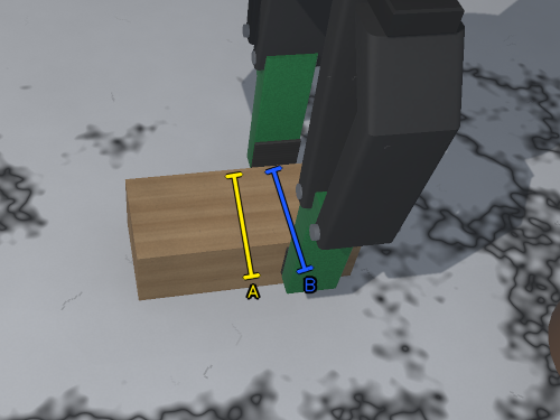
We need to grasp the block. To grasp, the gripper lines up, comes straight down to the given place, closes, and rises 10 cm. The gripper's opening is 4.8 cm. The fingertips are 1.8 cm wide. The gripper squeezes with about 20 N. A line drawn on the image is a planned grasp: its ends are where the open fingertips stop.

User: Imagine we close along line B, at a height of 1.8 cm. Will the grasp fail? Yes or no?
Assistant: No
